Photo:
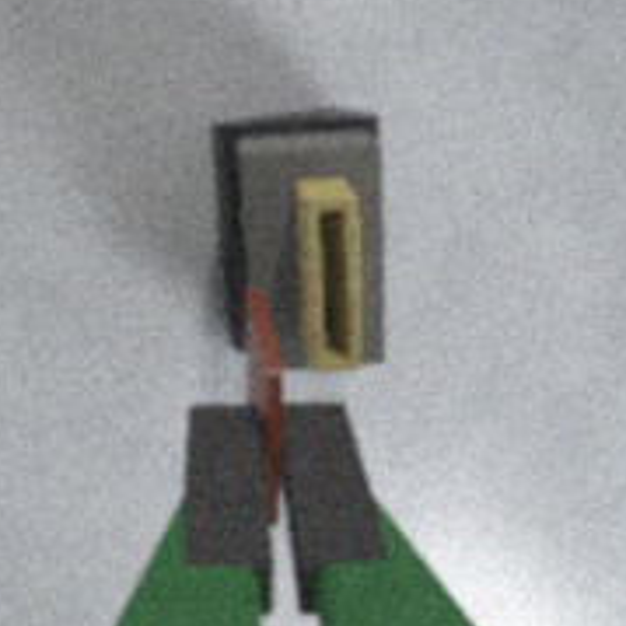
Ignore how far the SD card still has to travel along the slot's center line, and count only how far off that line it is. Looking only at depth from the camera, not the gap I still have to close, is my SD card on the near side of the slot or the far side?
It's on the far side.

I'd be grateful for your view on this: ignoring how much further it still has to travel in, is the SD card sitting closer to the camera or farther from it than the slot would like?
farther

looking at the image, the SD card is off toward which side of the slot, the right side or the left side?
the left side

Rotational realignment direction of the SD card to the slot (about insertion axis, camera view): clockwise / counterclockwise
counterclockwise

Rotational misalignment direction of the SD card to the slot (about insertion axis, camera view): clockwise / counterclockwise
clockwise

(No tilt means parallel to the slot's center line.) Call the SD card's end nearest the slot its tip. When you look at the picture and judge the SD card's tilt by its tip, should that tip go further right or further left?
The tip should go further right.
